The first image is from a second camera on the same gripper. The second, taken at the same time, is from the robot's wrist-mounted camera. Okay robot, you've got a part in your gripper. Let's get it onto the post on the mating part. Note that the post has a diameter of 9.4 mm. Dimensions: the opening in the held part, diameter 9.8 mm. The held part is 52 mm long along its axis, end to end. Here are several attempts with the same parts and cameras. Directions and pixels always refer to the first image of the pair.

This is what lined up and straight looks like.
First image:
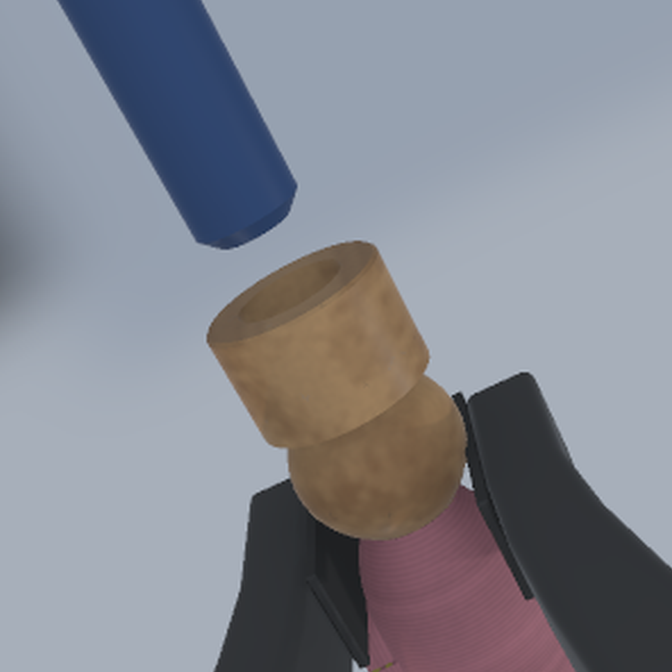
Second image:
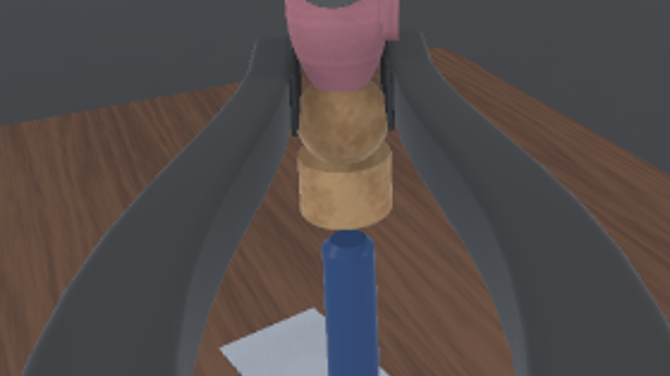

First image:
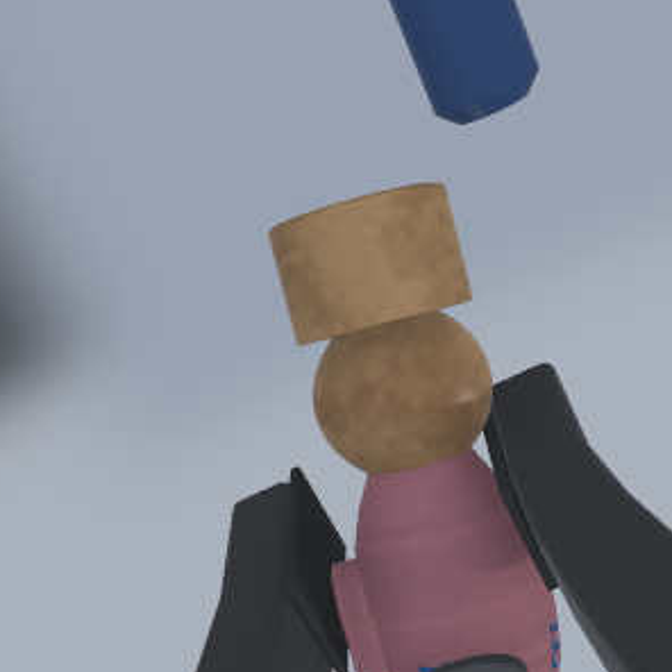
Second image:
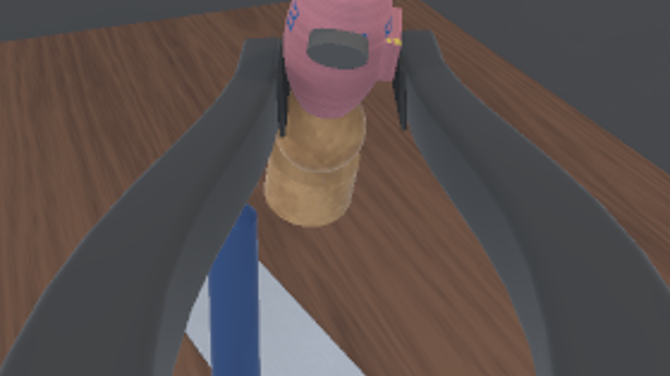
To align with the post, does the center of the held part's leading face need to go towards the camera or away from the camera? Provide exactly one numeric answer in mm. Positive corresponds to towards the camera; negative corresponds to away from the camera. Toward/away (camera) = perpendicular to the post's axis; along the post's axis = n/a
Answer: +0.6
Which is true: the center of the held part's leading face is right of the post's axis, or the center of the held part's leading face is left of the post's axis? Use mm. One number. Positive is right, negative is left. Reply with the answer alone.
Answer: -14.1
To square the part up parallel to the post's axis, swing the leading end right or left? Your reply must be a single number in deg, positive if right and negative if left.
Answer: -9
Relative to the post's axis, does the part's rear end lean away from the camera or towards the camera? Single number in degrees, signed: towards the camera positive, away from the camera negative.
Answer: +16
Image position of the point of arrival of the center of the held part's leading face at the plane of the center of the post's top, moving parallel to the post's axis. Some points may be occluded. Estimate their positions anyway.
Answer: [341, 177]
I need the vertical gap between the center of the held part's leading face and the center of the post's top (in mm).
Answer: 3.0

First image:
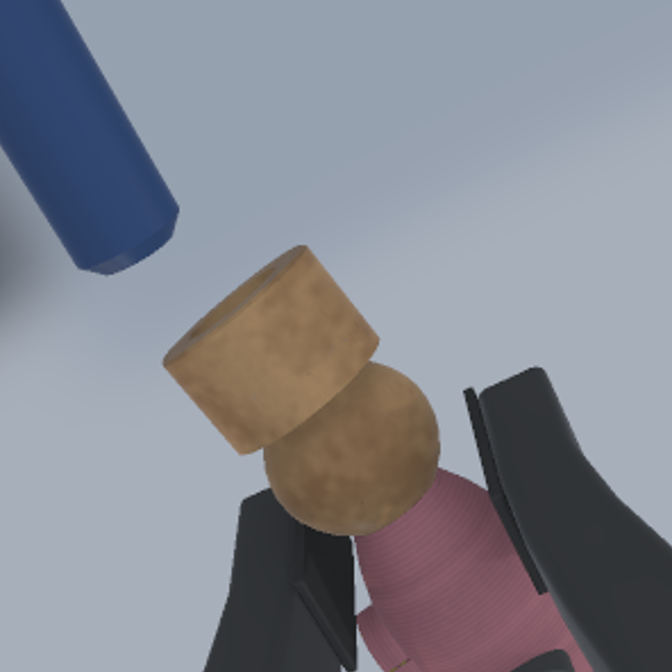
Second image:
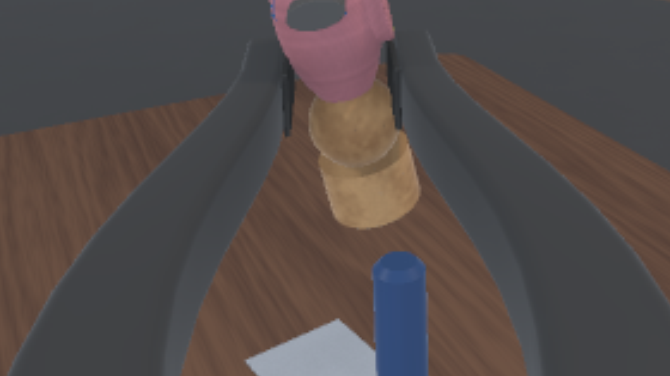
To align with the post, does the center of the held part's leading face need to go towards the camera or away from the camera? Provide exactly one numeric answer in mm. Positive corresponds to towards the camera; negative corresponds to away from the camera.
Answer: +4.9
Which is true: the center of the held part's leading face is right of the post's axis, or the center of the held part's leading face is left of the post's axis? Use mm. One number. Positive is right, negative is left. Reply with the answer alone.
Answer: +4.7
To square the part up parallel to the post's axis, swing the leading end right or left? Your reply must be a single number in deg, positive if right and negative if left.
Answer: +9
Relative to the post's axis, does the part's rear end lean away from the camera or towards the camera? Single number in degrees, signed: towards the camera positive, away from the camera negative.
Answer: +9
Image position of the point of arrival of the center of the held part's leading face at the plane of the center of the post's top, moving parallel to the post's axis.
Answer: [181, 214]
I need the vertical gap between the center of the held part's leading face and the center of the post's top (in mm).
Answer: 8.6

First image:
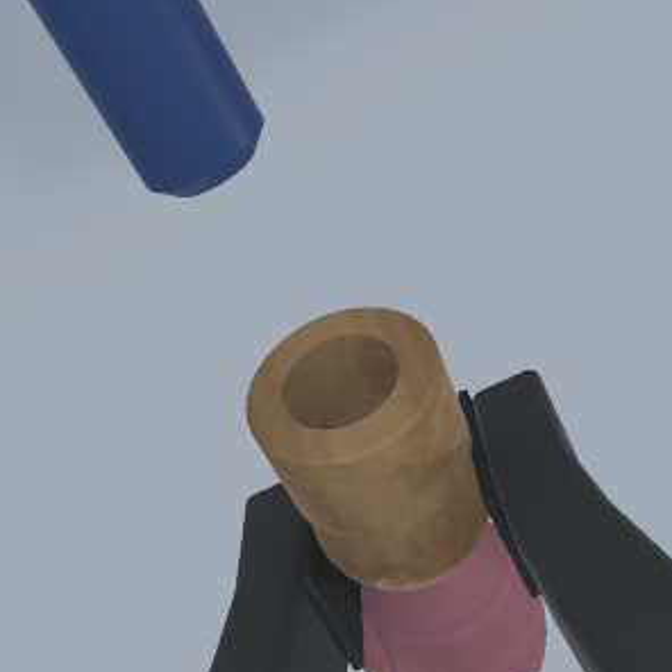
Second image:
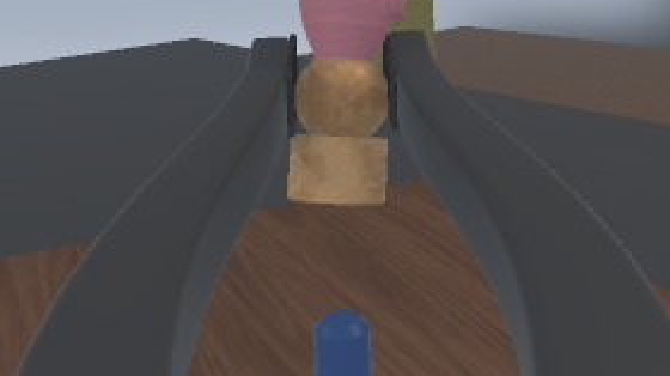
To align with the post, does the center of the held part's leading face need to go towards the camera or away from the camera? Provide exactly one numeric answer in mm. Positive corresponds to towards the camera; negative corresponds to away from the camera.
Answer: +0.1
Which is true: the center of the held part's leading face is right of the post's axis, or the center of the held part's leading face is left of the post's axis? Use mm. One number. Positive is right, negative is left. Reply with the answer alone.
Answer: 0.0
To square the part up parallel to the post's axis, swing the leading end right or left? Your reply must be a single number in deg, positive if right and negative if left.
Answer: -3
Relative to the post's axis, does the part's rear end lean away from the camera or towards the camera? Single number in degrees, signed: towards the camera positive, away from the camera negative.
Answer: -15
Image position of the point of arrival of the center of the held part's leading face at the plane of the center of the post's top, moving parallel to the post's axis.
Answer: [215, 169]
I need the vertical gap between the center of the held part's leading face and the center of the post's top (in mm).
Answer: 19.6
